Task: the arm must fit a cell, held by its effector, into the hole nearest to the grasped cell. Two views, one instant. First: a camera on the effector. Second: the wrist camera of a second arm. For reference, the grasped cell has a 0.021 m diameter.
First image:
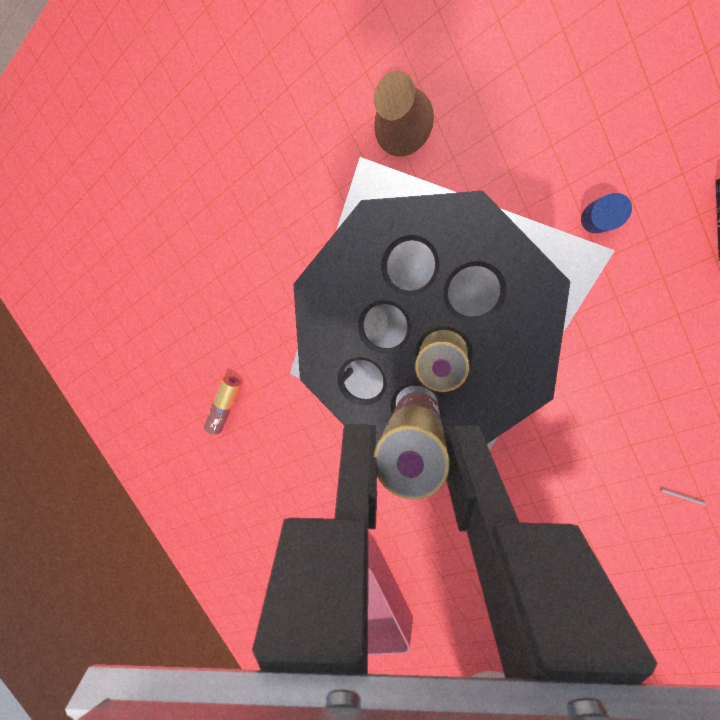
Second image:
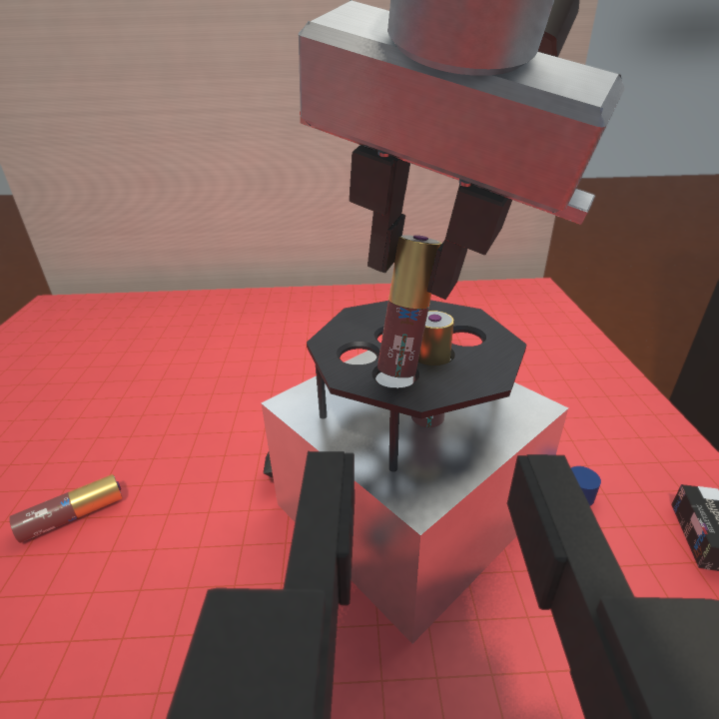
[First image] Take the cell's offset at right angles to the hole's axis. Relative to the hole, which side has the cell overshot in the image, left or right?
Right

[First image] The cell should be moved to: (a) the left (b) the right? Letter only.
a

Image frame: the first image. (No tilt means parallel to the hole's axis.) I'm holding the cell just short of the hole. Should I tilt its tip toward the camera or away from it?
Toward the camera.

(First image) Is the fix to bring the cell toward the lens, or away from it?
Toward the lens, 0.9 mm.

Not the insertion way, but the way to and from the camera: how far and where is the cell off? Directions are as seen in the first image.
0.9 mm too far from the camera

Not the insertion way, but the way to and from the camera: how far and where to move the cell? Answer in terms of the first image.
0.9 mm closer to the camera
